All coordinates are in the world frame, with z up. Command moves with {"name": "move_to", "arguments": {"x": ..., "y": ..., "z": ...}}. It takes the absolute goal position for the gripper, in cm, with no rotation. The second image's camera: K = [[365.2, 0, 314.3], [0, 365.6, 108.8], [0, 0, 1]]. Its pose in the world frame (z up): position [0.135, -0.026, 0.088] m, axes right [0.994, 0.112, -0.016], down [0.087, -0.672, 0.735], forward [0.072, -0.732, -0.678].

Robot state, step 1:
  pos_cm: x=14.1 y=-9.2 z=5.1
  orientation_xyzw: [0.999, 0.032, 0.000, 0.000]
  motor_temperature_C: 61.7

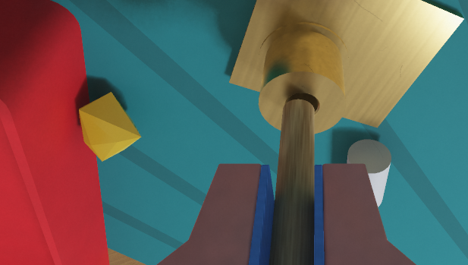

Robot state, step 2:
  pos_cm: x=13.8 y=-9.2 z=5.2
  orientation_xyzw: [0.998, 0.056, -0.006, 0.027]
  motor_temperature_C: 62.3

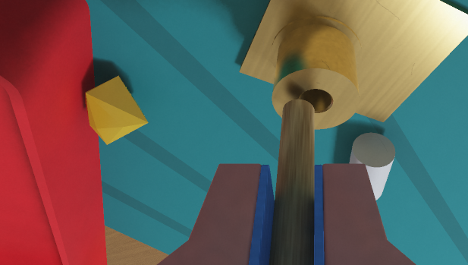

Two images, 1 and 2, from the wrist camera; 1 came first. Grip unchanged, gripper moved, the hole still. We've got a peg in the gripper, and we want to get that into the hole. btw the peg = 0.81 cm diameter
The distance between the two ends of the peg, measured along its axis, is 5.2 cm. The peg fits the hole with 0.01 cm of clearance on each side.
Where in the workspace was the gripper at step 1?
x=14.1 y=-9.2 z=5.1
